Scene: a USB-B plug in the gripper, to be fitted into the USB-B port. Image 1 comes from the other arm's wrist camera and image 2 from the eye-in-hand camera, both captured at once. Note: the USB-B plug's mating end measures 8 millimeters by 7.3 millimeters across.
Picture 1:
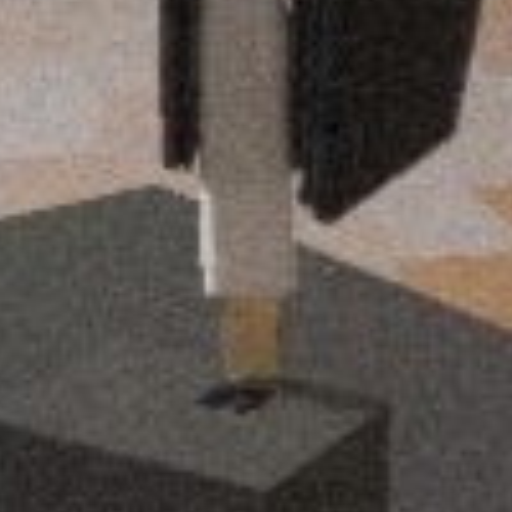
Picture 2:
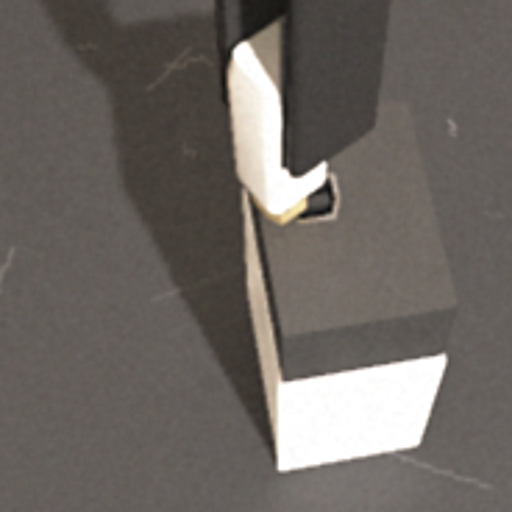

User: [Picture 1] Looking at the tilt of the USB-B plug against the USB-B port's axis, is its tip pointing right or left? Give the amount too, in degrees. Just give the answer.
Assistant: 1 degree right
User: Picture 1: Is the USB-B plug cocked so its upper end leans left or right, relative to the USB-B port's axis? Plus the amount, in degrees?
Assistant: 1 degree left
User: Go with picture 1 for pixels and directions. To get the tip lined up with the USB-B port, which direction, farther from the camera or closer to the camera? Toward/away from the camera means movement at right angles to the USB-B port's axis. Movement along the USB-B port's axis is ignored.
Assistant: closer
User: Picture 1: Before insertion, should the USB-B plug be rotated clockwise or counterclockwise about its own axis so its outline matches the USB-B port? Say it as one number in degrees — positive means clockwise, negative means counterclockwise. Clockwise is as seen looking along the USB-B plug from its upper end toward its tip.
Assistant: 28
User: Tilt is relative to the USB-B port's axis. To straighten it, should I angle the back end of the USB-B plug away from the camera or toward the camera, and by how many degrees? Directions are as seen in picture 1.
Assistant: Toward the camera, 2 degrees
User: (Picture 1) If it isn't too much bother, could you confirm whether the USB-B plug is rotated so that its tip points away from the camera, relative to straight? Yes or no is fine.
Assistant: No
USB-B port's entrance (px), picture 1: (235, 399)
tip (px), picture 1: (252, 367)
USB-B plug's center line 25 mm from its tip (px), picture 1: (248, 191)
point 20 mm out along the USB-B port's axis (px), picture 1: (235, 259)
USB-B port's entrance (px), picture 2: (312, 198)
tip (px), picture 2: (281, 202)
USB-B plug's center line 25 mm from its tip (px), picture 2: (279, 141)
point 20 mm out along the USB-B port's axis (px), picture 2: (314, 147)
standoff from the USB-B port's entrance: 2.3 mm
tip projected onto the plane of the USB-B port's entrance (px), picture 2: (281, 208)
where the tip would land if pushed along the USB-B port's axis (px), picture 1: (252, 383)
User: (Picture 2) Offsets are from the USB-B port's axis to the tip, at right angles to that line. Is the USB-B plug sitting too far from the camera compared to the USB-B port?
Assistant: No
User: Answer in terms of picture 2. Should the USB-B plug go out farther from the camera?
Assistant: Yes
